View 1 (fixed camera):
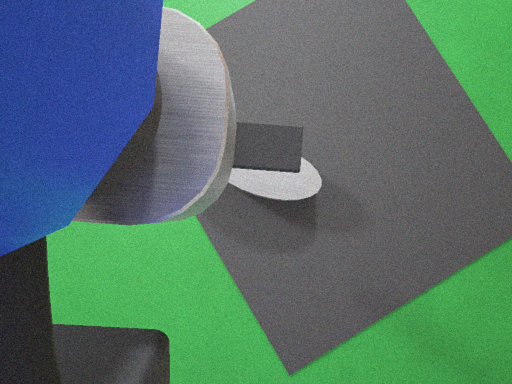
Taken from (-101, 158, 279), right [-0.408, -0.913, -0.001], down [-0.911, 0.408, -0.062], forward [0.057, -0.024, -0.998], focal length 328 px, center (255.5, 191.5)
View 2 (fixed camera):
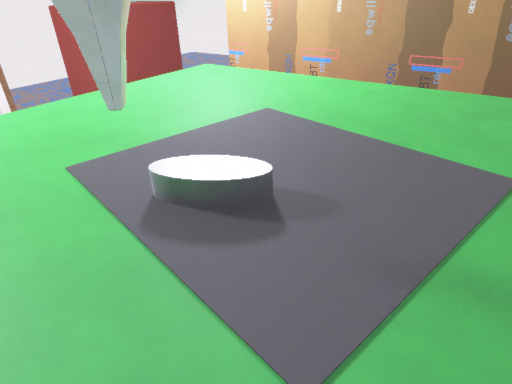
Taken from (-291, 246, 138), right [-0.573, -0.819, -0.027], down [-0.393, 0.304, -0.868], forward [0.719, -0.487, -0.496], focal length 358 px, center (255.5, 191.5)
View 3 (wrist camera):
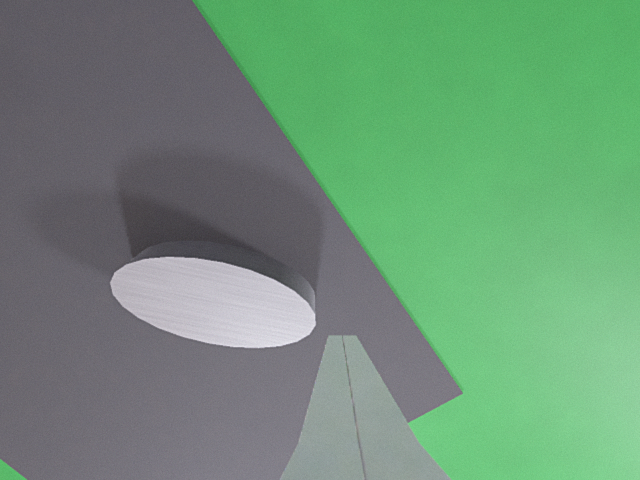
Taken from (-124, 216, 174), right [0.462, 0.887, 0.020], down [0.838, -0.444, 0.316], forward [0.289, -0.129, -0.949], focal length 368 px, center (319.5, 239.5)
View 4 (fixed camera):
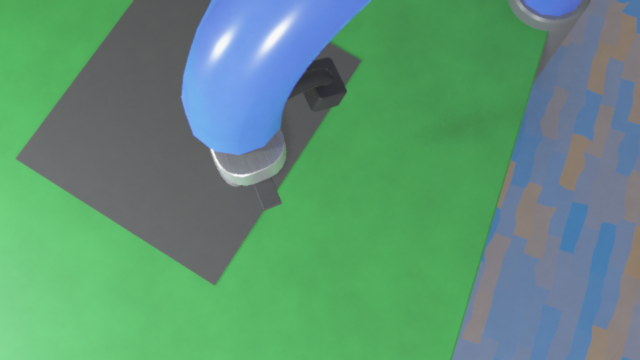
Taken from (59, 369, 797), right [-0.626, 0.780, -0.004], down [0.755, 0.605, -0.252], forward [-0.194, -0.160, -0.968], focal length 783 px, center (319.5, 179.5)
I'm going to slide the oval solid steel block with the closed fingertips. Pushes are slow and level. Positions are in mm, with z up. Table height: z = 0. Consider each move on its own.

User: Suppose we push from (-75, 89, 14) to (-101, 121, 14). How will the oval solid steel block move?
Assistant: It slides, and turns clockwise by about 30° (seen from above).

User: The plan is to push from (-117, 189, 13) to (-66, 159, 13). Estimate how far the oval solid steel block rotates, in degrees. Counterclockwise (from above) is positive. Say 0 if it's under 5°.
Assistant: -22

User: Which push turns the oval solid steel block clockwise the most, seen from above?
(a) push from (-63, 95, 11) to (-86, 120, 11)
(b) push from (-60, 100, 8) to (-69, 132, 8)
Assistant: (a)

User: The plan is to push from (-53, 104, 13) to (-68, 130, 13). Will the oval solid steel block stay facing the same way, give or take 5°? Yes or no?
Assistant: Yes

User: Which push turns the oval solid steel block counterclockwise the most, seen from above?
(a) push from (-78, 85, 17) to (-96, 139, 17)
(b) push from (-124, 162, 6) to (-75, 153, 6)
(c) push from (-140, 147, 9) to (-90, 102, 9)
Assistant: (c)
